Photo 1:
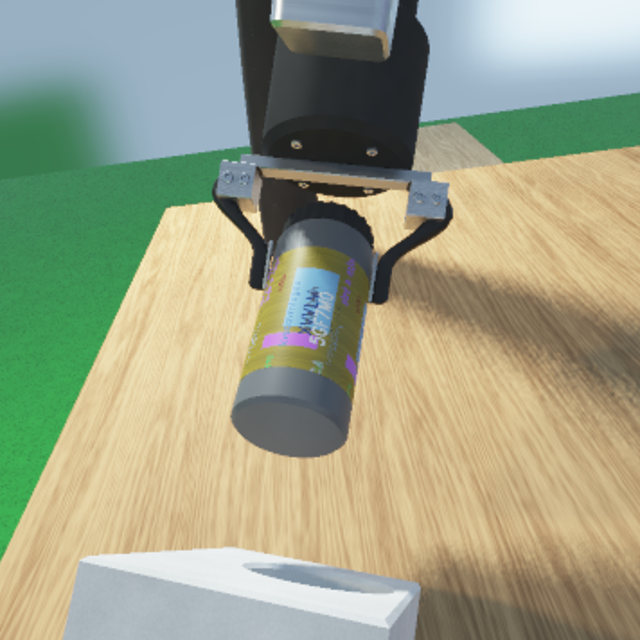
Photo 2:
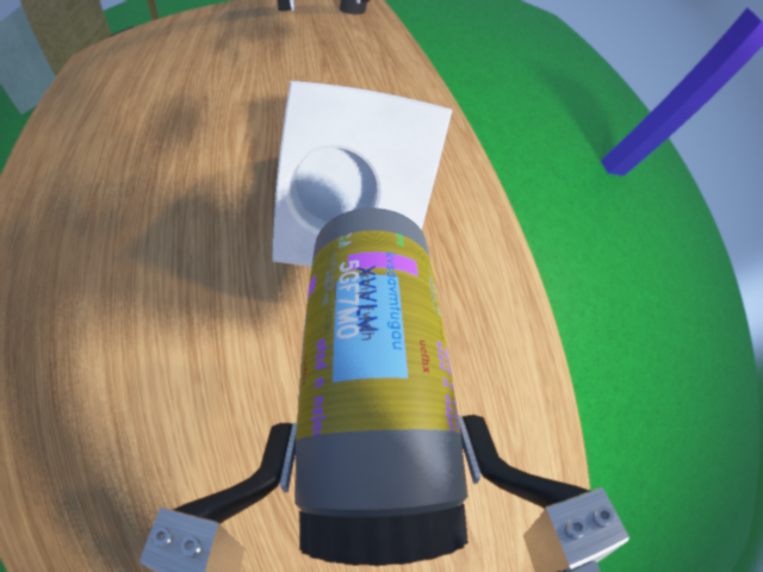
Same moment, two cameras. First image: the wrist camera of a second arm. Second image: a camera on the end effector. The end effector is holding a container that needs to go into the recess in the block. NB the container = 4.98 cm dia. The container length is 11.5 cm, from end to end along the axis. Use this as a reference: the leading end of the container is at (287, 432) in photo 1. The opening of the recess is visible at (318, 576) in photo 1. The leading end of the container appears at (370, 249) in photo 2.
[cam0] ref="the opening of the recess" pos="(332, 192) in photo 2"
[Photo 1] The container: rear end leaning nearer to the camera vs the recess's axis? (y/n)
No
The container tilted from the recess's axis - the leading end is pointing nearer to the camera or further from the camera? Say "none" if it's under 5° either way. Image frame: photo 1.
Nearer
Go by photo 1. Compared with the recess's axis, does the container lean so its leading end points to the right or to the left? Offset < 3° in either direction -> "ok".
ok
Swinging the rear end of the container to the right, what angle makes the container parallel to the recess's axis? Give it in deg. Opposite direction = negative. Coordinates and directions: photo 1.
-1
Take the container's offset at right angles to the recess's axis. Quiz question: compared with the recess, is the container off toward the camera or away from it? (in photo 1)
Away from it
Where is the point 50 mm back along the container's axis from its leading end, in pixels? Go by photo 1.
(307, 338)
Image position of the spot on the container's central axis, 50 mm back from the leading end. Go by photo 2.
(374, 352)
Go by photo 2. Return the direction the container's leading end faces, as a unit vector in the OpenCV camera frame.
[-0.05, -0.78, 0.62]
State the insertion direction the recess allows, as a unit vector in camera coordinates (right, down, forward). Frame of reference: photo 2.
[-0.05, -0.52, 0.86]
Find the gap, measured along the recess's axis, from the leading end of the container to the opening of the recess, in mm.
54.2 mm
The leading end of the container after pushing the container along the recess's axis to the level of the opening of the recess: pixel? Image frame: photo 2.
(369, 212)
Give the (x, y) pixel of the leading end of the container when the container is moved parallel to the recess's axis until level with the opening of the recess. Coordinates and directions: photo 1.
(266, 563)
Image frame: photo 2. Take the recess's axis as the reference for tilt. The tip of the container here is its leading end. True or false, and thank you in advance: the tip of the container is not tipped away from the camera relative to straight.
True
